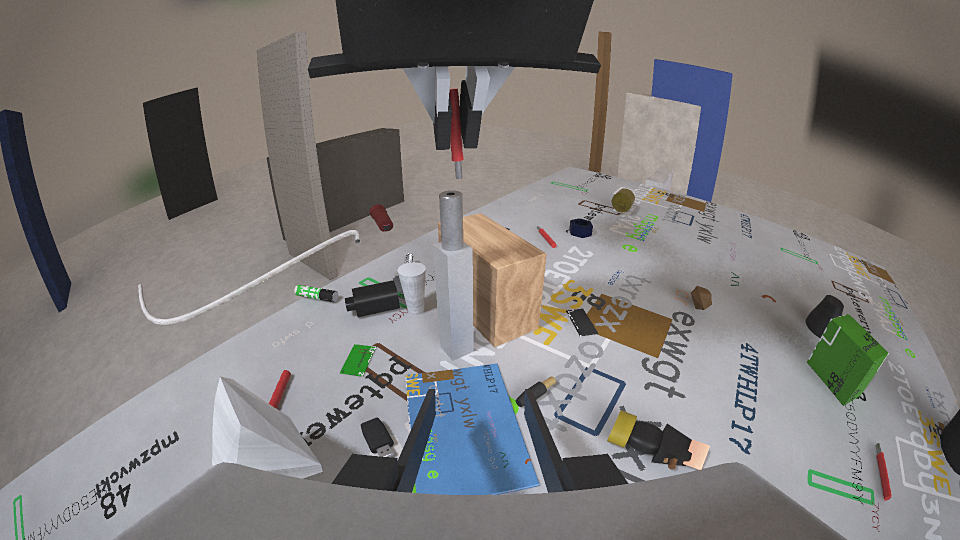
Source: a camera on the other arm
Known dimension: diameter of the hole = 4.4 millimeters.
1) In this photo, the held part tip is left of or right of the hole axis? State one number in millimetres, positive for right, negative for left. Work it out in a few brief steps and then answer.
Lower end at [459, 178], hole at [450, 193]
Gap along the axis ≈ 8.3 mm
Pushed straight in, it lands at [459, 192]
Its miss has a component of 8.7 px right
Scale that way ≈ 1.78 px/mm
Offset = 8.7 / 1.78 = 4.9 mm
Final answer: +4.9

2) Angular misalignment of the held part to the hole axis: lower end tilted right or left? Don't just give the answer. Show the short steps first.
Lower end at [459, 178]
30 mm back along its center line: [454, 125]
If it were straight, that would be at [458, 125]
The difference has a component of 3.7 px left
At about 1.88 px/mm, that's 3.7 / 1.88 = 2.0 mm
Its top leans asin(2.0 / 30) = 4° that way, so its lower end points right
Final answer: right

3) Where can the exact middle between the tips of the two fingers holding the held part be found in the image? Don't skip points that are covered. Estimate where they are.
[454, 132]

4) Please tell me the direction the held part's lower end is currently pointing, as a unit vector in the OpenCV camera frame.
[0.06, 0.86, 0.51]

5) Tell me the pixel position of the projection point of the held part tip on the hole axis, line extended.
[450, 179]

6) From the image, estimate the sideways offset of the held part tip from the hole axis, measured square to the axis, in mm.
5.6 mm
